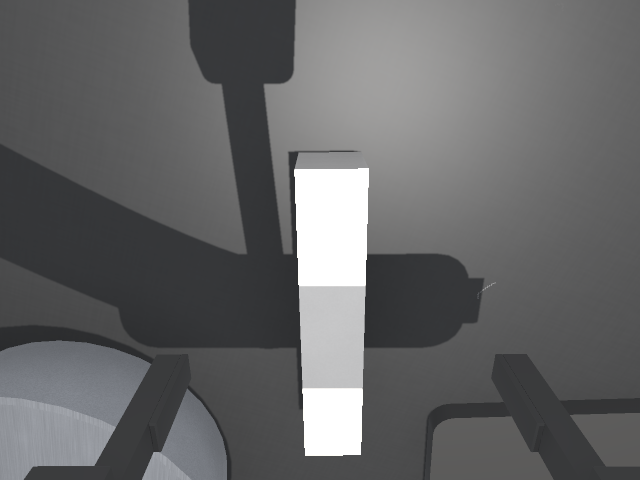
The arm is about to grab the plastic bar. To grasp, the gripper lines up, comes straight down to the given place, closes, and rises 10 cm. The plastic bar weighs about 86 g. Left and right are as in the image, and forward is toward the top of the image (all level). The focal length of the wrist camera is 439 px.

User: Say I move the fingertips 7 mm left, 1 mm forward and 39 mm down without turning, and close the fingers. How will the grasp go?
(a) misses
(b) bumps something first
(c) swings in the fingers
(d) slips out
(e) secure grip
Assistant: e

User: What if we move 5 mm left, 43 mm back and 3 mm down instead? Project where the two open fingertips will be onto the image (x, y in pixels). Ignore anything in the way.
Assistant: (192, 450) and (461, 450)
